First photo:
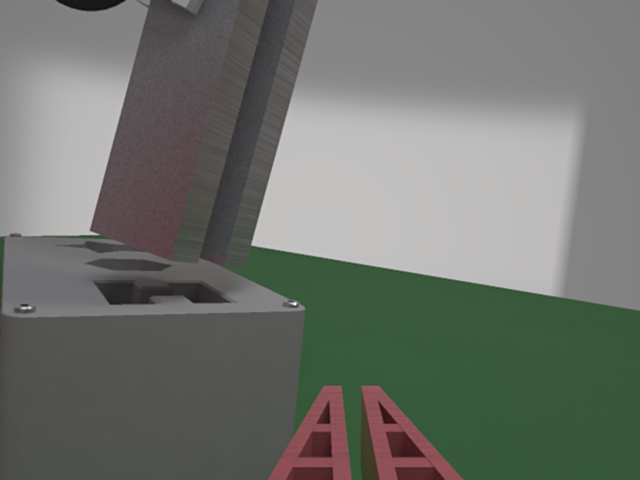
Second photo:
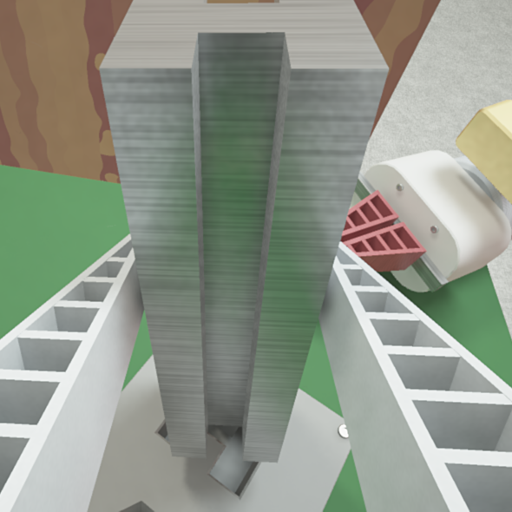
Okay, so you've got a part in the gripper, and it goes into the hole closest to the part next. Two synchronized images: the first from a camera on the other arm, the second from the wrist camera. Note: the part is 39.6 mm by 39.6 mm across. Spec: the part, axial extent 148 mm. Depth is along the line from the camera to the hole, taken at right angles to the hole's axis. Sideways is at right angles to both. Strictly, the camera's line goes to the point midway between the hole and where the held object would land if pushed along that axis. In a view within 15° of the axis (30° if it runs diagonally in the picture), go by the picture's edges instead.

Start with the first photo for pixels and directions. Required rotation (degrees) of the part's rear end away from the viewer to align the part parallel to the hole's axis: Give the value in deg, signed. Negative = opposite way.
-1

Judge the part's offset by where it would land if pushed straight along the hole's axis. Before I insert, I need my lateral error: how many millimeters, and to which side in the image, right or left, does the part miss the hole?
1.7 mm, right

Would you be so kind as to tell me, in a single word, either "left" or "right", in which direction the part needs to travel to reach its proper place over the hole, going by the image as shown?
left

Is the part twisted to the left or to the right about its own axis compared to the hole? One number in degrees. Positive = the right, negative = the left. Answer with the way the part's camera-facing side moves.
31

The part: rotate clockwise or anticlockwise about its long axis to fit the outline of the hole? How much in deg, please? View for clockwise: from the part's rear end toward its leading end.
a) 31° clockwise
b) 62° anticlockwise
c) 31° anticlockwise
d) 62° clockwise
a

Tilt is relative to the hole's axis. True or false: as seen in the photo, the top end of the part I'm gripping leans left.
False

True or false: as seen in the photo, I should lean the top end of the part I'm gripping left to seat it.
True
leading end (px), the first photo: (170, 250)
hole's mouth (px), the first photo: (162, 290)
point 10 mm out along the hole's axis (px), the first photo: (164, 263)
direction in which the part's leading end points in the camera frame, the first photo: [-0.27, 0.96, 0.02]
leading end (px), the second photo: (225, 409)
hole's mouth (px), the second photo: (224, 421)
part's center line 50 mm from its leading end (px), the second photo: (228, 341)
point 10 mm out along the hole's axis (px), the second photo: (227, 414)
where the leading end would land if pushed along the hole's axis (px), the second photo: (220, 419)
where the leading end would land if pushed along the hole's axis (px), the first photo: (167, 290)
